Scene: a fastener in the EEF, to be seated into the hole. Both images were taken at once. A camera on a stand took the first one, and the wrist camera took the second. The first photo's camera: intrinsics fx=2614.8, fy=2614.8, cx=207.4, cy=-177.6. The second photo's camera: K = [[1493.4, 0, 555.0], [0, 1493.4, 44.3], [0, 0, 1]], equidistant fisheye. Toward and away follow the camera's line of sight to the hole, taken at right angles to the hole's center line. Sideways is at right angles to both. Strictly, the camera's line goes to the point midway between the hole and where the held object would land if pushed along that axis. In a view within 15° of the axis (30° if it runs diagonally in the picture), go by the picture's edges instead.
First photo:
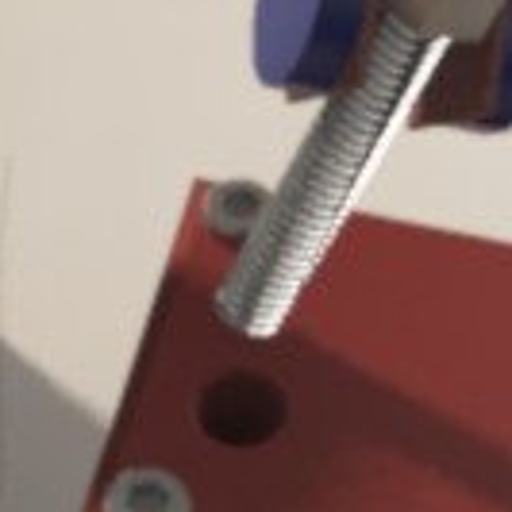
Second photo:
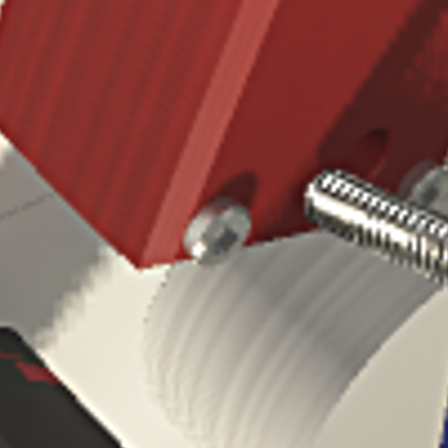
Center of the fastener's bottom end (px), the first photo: (247,310)
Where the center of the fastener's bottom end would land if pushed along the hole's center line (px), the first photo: (246,329)
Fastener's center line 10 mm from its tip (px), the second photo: (398,229)
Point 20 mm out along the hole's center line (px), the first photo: (248,249)

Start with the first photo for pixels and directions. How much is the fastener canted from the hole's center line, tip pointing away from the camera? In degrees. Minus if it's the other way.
-4

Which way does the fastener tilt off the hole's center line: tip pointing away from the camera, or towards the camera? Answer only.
Towards
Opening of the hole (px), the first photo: (238,408)
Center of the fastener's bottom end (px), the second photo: (325,196)

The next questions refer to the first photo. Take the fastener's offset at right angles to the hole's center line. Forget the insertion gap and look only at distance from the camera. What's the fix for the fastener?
Move it toward the camera.
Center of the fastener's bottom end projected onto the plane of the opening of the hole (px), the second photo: (307,182)
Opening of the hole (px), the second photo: (364,161)

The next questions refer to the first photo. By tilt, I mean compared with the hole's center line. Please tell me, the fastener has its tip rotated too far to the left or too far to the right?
Too far to the left.

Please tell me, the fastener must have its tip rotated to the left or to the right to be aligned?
To the right.
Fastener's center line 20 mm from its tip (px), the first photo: (338,151)

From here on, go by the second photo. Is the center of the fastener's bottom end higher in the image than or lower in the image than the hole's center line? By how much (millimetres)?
5 mm lower

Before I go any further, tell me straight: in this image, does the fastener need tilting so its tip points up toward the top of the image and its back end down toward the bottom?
Yes

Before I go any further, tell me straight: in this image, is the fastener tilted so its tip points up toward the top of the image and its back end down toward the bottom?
No
